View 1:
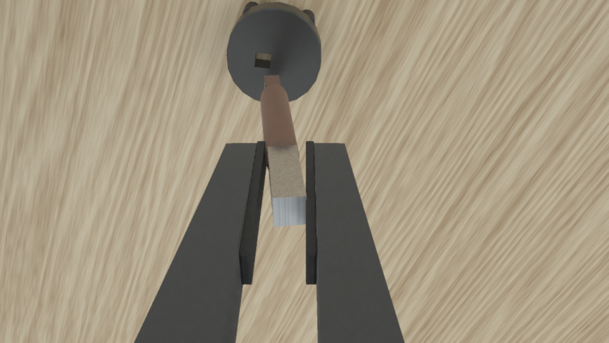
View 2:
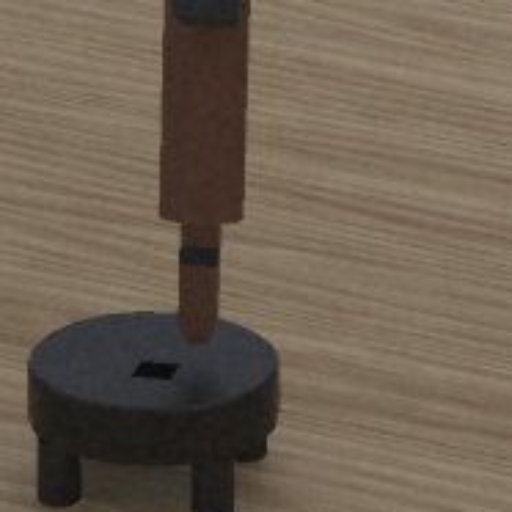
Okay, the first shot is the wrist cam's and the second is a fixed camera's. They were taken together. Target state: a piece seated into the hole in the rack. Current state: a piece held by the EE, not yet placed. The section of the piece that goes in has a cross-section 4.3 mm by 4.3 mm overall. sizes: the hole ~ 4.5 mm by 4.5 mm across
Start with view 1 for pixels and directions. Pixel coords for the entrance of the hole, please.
[262, 60]
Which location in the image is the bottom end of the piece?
[271, 79]
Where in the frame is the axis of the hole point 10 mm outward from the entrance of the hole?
[260, 73]
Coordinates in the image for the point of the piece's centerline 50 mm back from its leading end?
[283, 168]
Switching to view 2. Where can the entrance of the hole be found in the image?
[155, 370]
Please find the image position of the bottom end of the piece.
[197, 341]
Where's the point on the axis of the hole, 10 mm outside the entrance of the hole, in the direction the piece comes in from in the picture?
[155, 291]
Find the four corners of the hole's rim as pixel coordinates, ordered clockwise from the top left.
[141, 360], [179, 364], [169, 380], [131, 376]
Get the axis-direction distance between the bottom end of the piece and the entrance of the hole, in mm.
3 mm
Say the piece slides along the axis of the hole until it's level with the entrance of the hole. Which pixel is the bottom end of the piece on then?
[197, 363]
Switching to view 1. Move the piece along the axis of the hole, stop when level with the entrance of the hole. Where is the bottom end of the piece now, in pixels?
[271, 75]
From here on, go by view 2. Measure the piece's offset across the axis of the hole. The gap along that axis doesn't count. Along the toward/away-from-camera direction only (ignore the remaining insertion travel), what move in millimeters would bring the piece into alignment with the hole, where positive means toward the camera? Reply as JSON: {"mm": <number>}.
{"mm": 2}
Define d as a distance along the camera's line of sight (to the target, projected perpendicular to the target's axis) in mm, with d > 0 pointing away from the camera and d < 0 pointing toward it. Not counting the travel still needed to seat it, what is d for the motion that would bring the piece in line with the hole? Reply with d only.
-2
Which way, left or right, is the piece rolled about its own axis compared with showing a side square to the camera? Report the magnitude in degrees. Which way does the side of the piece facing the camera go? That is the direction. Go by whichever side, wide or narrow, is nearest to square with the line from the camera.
Can't tell exactly from this view: somewhere between 28° left and 7° right. I'd look again from closer, or from another side.
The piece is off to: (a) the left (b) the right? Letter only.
b
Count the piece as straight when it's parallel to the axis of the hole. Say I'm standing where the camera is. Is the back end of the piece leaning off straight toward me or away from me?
Away
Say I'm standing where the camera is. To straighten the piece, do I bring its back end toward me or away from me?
Toward
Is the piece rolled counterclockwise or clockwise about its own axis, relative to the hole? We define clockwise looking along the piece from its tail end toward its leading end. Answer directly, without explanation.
counterclockwise
